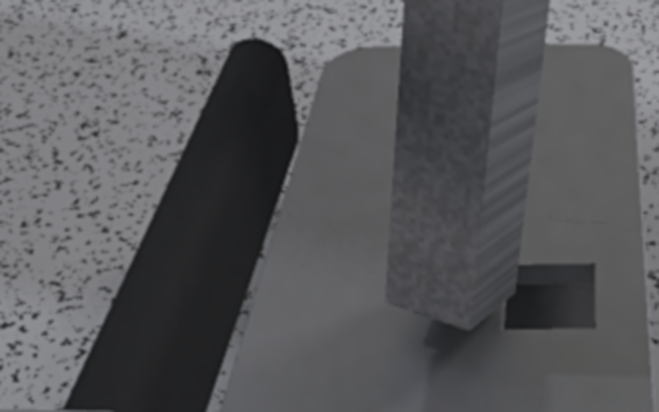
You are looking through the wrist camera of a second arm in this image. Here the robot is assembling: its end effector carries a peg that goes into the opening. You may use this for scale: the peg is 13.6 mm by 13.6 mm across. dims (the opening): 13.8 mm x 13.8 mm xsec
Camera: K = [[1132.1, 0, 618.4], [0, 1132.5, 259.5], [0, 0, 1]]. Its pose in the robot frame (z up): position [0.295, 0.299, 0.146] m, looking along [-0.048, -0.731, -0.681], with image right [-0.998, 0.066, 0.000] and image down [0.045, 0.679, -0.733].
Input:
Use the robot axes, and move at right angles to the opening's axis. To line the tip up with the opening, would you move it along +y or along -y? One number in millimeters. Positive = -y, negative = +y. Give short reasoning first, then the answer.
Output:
Move right ≈ 14.3 mm, along [-1.00, -0.08, 0.00]
Move farther from the camera ≈ 2.8 mm, along [0.08, -1.00, 0.00]
y: 14.3 × -0.08 + 2.8 × -1.0 = -3.9 mm
=> 3.9
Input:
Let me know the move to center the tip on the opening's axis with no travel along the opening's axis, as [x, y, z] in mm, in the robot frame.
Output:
[-14.1, -4.0, 0.0]
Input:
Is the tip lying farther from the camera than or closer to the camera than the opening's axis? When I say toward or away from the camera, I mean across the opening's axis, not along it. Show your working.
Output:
Tip at [451, 300], opening at [549, 295]
Gap along the axis ≈ 3.8 mm
Pushed straight in, it lands at [453, 319]
Its miss has a component of 13.5 px closer to the camera
Scale that way ≈ 4.77 px/mm
Offset = 13.5 / 4.77 = 2.8 mm
=> closer
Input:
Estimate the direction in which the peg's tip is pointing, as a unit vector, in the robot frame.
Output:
[0.16, 0.28, -0.95]
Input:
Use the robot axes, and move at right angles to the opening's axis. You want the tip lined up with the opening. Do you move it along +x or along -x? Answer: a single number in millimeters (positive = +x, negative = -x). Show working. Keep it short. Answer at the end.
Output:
Move right ≈ 14.3 mm, along [-1.00, -0.08, 0.00]
Move farther from the camera ≈ 2.8 mm, along [0.08, -1.00, 0.00]
x: 14.3 × -1.0 + 2.8 × 0.08 = -14.1 mm
=> -14.1
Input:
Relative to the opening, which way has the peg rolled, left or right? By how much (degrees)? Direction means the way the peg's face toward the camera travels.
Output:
left, 25 degrees
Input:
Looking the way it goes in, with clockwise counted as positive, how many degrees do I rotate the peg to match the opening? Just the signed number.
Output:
-25
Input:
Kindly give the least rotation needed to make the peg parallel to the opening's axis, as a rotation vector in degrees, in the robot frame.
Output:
[-16, 10, 0]
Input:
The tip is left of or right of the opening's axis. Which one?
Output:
left
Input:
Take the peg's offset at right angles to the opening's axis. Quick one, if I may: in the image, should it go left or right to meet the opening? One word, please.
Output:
right
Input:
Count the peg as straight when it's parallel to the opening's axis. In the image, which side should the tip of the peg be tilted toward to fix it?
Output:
Right
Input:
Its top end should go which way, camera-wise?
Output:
Toward the camera.
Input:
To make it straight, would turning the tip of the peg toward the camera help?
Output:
No
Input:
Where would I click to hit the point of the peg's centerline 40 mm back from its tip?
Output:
[476, 29]
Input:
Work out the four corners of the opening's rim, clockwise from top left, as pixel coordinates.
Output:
[505, 264], [594, 263], [595, 328], [500, 330]
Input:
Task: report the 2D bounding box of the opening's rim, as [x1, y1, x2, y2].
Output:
[500, 263, 595, 330]
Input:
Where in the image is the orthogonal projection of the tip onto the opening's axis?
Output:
[548, 277]
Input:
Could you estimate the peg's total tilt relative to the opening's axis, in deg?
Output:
19 degrees
